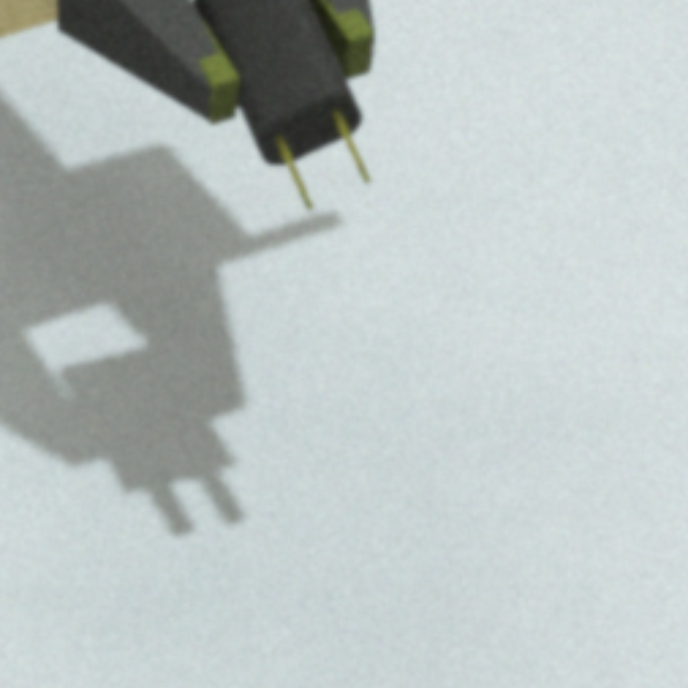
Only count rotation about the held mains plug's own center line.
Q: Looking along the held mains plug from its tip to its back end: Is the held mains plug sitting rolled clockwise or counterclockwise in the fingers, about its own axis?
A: counterclockwise
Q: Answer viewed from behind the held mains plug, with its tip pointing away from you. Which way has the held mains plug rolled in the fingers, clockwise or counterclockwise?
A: clockwise
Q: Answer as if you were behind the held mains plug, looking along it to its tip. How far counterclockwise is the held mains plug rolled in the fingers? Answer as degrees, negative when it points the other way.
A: -20
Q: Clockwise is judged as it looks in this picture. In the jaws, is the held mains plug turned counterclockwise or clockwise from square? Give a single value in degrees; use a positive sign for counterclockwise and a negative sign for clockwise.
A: +20
